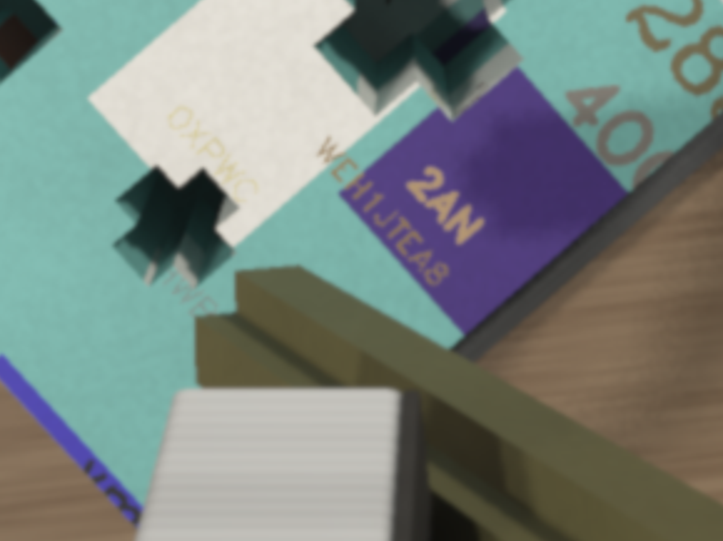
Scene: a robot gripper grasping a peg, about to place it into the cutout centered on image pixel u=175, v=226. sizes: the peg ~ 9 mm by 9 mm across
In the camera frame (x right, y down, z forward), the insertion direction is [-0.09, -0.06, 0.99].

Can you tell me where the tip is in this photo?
(267, 341)
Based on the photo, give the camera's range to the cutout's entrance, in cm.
19.8 cm
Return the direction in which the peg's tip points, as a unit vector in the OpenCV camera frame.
[-0.40, -0.01, 0.92]
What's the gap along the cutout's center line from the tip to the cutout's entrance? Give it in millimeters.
Can't tell exactly from nearly end-on: probably 29 to 50 mm. A look from the side would help.
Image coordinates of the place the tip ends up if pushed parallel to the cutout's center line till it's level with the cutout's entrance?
(293, 192)
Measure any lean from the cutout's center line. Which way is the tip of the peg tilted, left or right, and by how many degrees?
Left, 19 degrees
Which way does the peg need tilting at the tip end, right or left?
Right
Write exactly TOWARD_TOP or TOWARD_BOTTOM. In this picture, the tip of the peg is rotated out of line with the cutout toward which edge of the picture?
TOWARD_BOTTOM
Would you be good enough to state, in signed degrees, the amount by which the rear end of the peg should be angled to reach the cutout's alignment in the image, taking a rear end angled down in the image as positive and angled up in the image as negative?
+3°
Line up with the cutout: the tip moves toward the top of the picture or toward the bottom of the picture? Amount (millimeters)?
down, 3 mm
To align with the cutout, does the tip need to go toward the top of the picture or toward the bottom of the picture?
down
